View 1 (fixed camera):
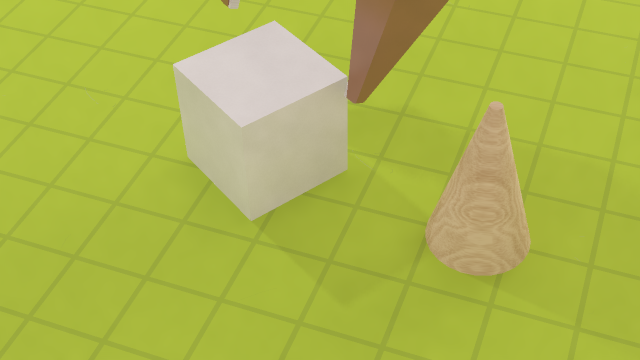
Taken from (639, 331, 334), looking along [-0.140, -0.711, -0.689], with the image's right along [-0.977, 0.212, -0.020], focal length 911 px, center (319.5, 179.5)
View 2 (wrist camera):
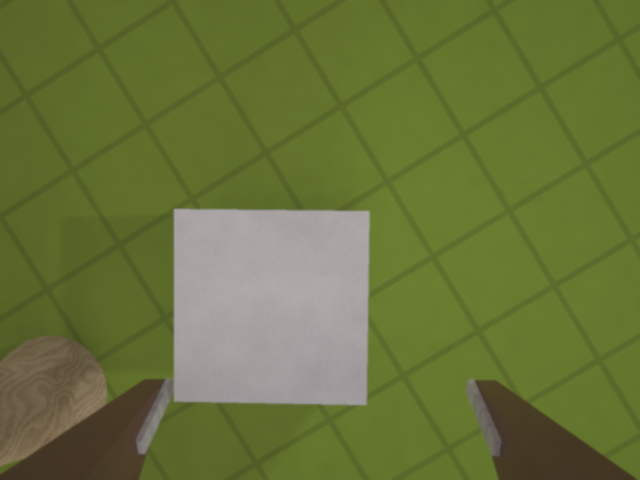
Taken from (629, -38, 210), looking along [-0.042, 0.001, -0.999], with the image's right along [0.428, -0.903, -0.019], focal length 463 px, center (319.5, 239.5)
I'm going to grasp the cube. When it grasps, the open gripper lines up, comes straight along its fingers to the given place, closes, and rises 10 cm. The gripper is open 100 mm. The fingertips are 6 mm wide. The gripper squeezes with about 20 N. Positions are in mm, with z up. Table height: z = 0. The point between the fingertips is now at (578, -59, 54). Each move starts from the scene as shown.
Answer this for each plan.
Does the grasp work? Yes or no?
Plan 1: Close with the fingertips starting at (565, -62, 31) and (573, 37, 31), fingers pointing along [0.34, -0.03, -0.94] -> No
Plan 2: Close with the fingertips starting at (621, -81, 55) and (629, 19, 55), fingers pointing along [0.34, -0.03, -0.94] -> No
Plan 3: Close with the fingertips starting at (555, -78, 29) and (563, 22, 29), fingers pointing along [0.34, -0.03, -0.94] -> No
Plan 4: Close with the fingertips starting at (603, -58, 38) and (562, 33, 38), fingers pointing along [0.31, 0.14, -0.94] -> No
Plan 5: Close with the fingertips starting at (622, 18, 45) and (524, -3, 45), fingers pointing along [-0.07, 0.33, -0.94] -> No
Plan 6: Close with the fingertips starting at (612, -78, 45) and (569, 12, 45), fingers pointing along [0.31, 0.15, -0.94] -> Yes
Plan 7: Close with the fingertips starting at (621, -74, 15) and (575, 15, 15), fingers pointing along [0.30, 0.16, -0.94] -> Yes
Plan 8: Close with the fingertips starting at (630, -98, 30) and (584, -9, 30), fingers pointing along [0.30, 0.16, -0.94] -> No
